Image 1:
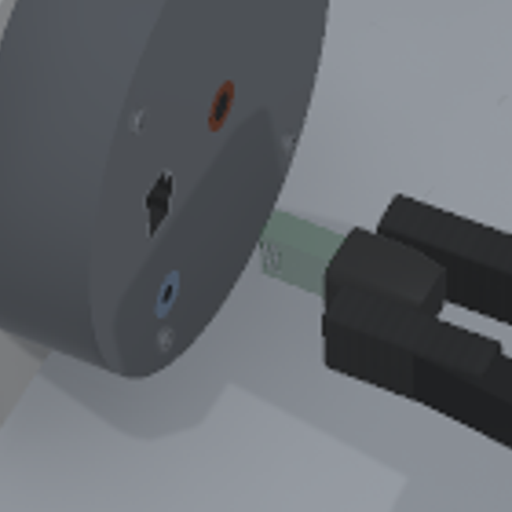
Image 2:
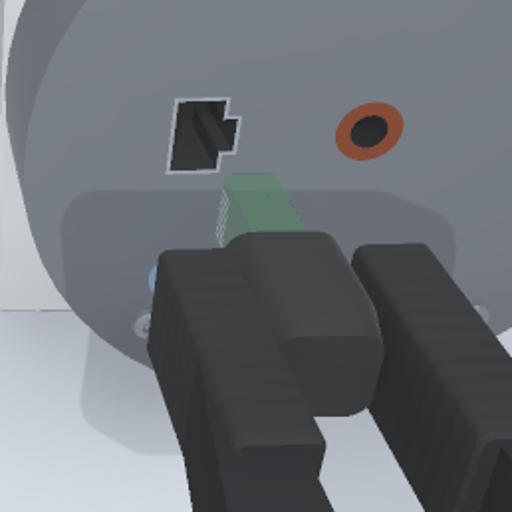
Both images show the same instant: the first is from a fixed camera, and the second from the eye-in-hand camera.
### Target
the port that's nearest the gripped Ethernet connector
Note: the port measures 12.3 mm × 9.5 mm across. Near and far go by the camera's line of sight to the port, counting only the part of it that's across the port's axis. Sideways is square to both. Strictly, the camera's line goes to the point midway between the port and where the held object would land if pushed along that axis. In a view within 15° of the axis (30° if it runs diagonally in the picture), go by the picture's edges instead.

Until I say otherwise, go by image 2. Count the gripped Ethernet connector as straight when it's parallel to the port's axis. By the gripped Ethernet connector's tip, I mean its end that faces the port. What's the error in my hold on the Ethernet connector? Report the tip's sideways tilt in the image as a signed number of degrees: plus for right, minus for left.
2°

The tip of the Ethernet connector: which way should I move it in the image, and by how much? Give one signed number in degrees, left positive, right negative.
2°

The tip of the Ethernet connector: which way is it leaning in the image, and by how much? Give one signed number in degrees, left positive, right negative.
-2°

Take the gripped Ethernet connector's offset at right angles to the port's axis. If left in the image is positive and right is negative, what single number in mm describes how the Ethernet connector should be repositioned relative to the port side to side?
+0.8 mm

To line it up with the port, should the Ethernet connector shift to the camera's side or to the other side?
the other side

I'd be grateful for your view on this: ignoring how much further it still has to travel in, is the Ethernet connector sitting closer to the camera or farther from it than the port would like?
closer
